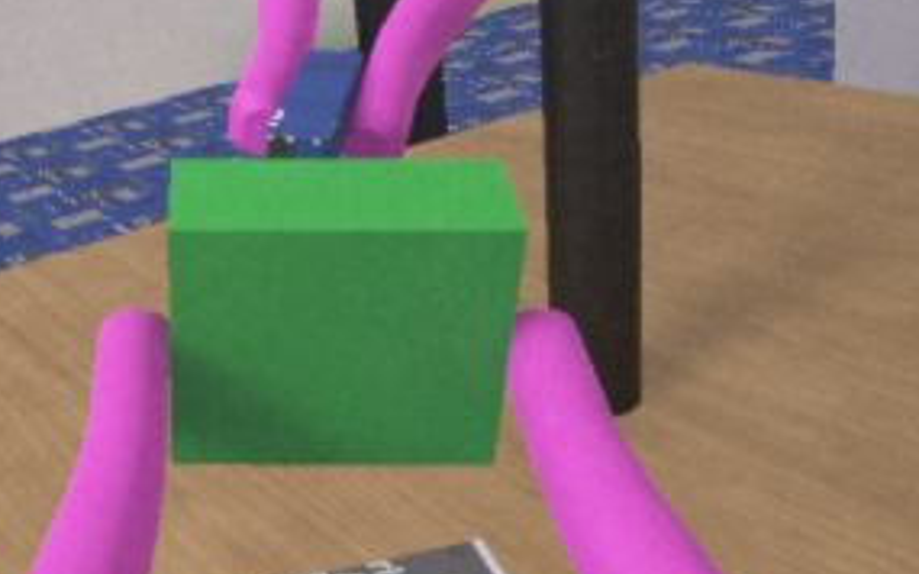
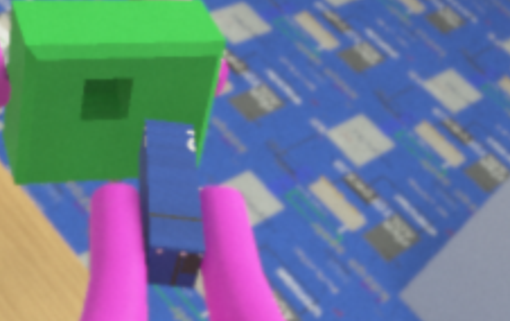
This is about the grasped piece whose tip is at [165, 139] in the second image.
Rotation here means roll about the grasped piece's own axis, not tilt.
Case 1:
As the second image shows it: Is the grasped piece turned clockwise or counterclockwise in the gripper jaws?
Clockwise
